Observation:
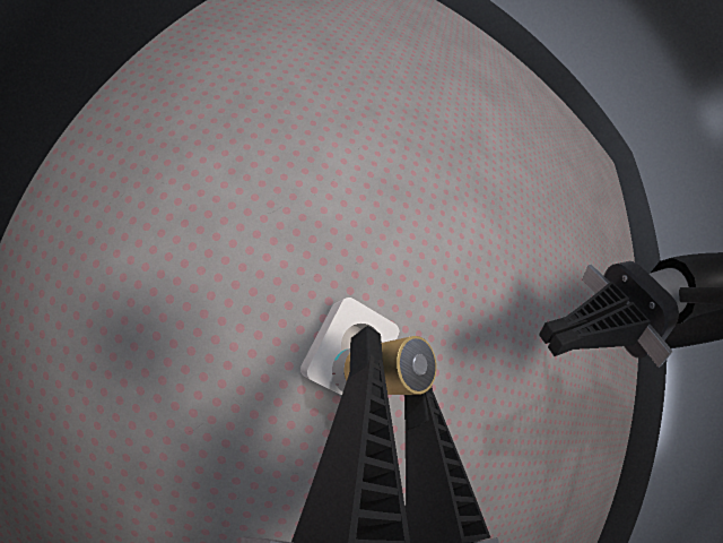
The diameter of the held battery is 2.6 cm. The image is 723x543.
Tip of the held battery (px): [351, 371]
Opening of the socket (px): [362, 345]
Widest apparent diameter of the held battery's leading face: 46 px
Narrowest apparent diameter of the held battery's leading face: 37 px
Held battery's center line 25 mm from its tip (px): [380, 368]
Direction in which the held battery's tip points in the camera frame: [-0.61, 0.29, 0.74]
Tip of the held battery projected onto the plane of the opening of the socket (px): [345, 370]
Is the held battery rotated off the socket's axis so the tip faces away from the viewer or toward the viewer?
Toward
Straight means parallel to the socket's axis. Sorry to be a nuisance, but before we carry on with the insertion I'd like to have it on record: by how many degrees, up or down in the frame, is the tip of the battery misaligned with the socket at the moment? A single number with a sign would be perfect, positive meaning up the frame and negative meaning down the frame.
-8°
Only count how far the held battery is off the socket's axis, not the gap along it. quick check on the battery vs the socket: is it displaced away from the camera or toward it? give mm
toward the camera, 9 mm
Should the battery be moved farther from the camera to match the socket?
Yes
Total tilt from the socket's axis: 17 degrees
